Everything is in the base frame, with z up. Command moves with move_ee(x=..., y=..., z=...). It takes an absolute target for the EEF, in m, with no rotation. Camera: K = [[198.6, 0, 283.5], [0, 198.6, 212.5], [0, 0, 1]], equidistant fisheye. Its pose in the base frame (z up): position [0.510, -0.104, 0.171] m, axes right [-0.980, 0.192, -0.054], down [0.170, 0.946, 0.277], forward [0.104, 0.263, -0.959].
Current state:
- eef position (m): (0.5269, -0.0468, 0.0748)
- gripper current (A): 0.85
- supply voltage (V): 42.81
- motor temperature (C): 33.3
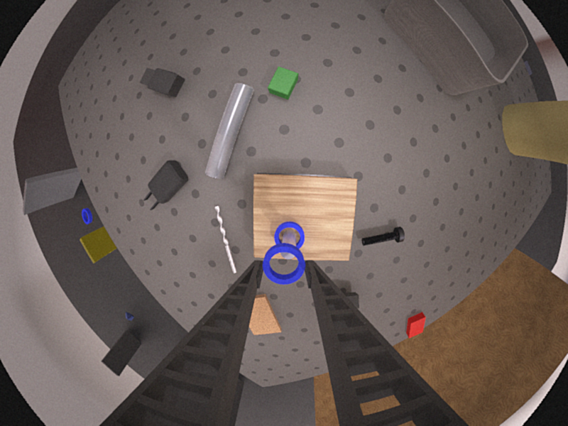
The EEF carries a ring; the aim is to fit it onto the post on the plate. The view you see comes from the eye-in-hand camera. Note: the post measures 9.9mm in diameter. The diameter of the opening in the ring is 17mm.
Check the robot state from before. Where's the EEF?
(0.5269, -0.0468, 0.0748)

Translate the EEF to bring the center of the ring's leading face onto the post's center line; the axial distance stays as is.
move_ee(x=0.5245, y=-0.0481, z=0.0746)
